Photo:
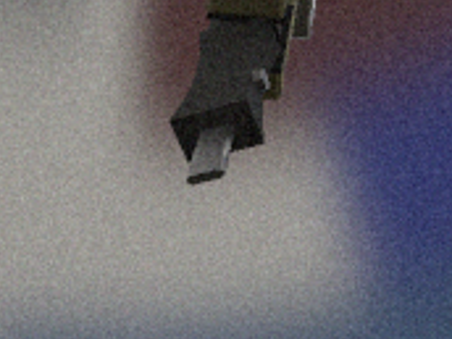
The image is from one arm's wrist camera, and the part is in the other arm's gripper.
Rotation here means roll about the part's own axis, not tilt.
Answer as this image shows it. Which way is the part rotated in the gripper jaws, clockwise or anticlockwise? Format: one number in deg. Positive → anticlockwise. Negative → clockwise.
22
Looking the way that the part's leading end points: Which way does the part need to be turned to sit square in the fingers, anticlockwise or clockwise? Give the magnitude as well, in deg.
anticlockwise, 22°
